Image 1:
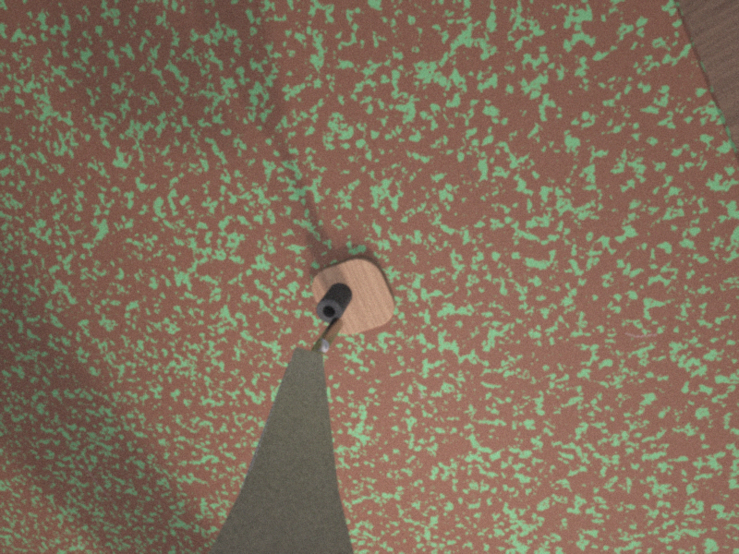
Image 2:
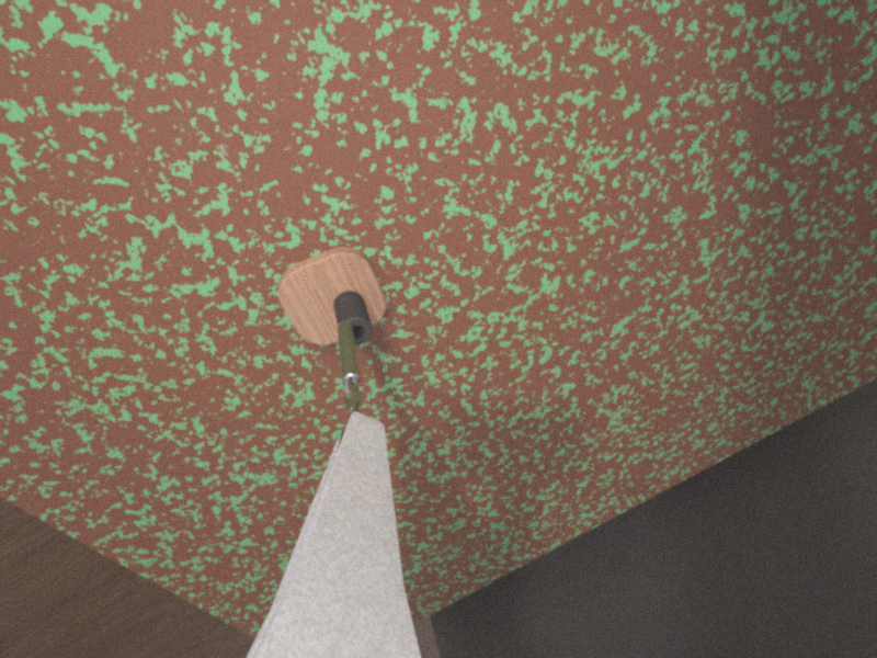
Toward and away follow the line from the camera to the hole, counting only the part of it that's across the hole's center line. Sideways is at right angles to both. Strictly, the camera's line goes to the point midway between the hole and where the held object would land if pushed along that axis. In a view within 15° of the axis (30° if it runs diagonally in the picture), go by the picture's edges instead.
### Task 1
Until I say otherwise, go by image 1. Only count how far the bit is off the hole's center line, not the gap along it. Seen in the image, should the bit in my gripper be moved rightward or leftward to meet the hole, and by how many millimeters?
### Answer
Leftward, 5.7 mm
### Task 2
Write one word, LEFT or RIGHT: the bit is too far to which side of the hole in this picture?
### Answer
RIGHT
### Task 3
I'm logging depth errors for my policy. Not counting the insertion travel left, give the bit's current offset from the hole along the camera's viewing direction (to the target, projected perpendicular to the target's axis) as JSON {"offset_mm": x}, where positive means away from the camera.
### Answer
{"offset_mm": 1.5}
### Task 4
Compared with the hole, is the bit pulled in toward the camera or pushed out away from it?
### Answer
Pushed out
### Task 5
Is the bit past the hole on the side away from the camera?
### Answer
Yes
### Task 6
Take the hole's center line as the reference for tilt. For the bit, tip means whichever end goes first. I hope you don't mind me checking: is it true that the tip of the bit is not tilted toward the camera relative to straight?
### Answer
Yes
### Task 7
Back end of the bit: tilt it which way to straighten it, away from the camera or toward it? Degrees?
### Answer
Away from the camera, 7.5°
